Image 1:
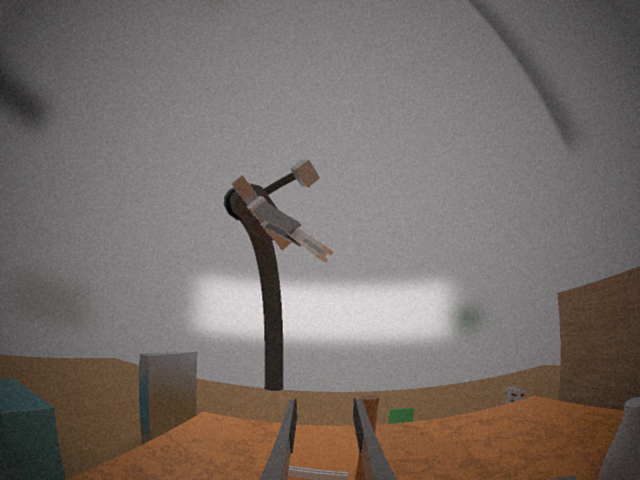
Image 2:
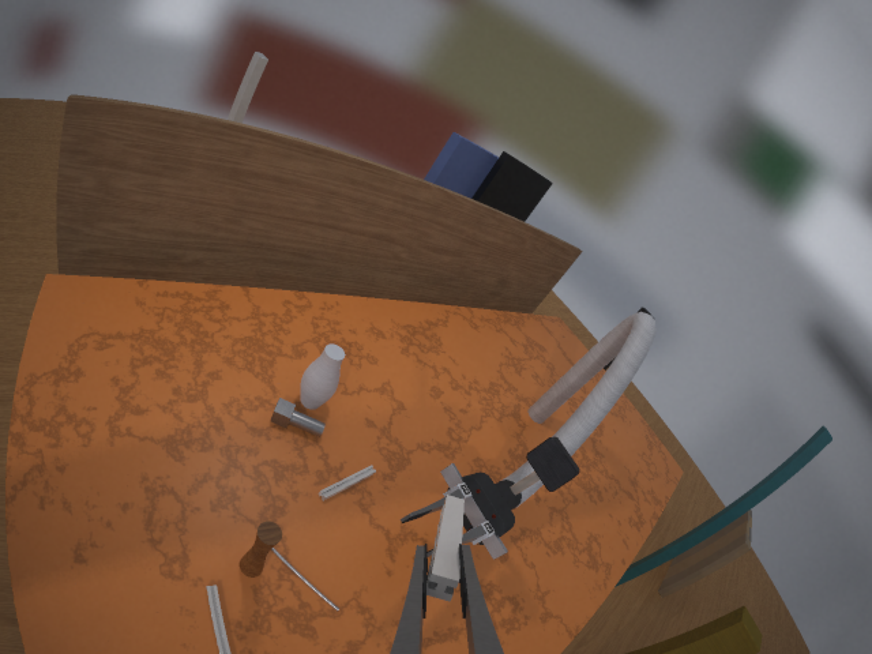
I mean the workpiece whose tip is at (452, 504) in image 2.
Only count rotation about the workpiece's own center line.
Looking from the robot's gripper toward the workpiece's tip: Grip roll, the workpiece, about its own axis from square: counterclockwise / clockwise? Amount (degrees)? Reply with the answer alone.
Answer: 18° clockwise
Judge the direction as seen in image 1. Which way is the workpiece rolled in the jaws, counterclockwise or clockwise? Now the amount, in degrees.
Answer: 18° counterclockwise
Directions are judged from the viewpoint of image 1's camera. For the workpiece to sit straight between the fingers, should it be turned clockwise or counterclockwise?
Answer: clockwise
